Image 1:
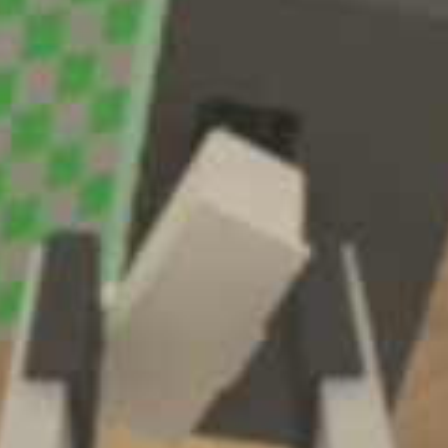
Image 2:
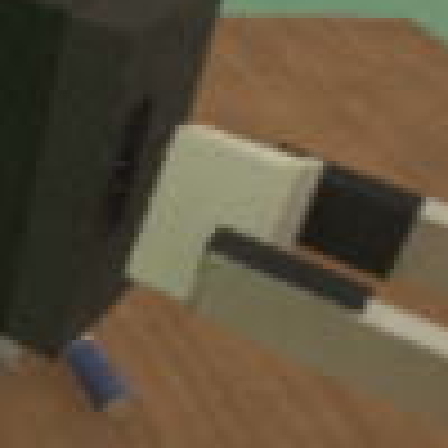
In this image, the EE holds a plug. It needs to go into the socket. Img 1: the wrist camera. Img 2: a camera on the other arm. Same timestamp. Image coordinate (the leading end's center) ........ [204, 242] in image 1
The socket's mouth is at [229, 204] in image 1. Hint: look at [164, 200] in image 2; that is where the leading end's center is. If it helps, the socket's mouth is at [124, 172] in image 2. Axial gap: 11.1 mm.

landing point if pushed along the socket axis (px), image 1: [206, 205]
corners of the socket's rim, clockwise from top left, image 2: [125, 114], [157, 90], [122, 223], [92, 250]
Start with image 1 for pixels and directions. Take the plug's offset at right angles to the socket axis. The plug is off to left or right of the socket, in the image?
Left
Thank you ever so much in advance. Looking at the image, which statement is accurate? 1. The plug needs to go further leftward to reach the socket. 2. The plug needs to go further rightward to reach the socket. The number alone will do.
2
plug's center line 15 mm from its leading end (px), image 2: [230, 227]
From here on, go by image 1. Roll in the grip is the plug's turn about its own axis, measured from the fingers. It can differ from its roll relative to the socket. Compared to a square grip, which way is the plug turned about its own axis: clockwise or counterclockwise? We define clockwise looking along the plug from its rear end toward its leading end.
clockwise
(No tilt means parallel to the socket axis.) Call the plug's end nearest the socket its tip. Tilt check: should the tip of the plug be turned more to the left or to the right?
left
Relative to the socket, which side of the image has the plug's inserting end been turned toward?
Right
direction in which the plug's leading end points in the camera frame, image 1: [0.12, -0.43, 0.89]
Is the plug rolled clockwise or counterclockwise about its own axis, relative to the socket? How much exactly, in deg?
18° clockwise
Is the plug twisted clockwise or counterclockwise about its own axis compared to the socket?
clockwise
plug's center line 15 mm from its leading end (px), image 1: [194, 293]
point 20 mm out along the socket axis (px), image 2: [211, 207]
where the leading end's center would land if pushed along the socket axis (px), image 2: [116, 181]
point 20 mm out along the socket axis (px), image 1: [229, 274]
